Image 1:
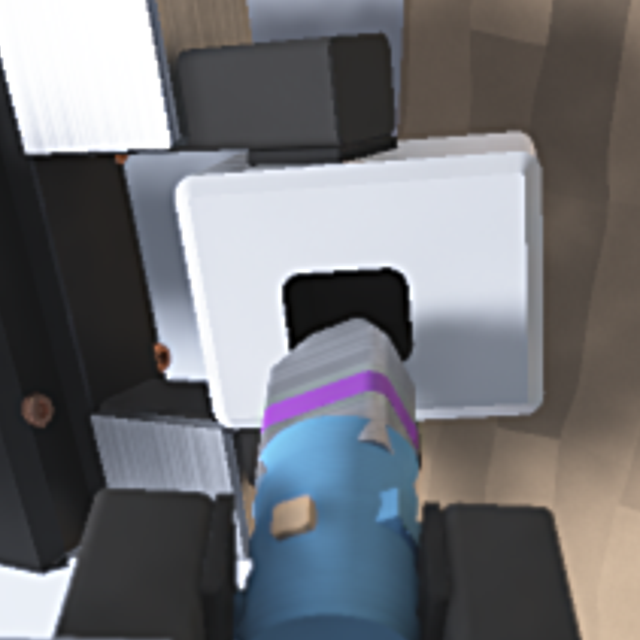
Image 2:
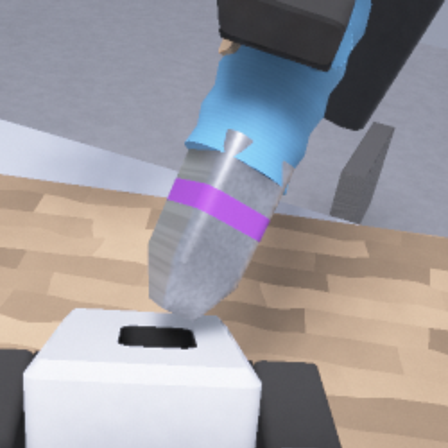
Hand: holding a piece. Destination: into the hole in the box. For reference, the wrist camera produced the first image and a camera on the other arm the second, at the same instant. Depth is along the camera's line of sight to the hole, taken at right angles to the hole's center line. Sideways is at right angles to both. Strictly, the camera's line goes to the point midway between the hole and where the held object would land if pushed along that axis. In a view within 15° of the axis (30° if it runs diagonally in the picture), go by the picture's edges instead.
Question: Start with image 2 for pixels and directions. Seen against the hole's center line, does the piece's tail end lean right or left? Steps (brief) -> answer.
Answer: Tip at [171, 309]
30 mm back along its center line: [257, 120]
If it were straight, that would be at [181, 94]
The difference has a component of 78.5 px right
At about 6.98 px/mm, that's 78.5 / 6.98 = 11.2 mm
Its tail end leans asin(11.2 / 30) = 22° that way, so its tip points left
Final answer: right
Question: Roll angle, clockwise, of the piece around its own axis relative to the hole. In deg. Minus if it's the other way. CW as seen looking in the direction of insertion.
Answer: -18
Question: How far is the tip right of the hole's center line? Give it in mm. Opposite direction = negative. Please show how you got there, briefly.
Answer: Tip at [171, 309], hole at [157, 336]
Gap along the axis ≈ 4.4 mm
Pushed straight in, it lands at [169, 337]
Its miss has a component of 12.6 px right
Scale that way ≈ 6.22 px/mm
Offset = 12.6 / 6.22 = 2.0 mm
Final answer: +2.0
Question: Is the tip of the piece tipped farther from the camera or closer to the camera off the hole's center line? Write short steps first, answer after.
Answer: If it were straight, the piece would be seen about 81° from end-on
It's seen about 85° from end-on
Its tail end leans 85 - 81 = 4° farther from the camera, so its tip points closer to the camera
Final answer: closer
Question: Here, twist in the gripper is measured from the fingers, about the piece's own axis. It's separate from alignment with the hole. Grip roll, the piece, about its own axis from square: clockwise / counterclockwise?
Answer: counterclockwise
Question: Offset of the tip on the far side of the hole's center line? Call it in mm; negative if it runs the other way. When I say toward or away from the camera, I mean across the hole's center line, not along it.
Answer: 0.0
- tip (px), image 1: [344, 345]
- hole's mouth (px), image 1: [347, 320]
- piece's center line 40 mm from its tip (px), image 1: [331, 595]
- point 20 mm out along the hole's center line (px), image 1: [324, 365]
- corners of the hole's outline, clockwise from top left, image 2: [121, 324], [191, 328], [198, 349], [116, 345]
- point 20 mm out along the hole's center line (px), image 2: [162, 203]
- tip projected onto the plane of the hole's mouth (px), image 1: [349, 336]
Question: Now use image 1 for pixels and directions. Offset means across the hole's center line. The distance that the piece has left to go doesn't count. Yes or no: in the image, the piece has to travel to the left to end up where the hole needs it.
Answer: Yes
